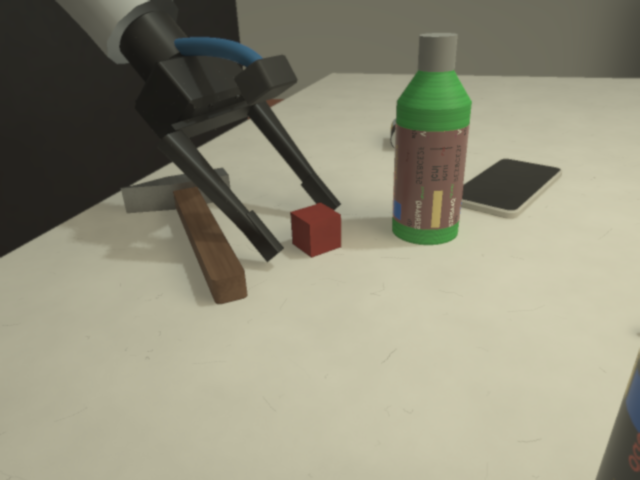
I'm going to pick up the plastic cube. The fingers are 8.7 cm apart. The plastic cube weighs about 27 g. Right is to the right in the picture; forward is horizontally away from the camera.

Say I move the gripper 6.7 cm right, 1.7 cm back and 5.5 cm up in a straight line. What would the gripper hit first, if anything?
The bottle
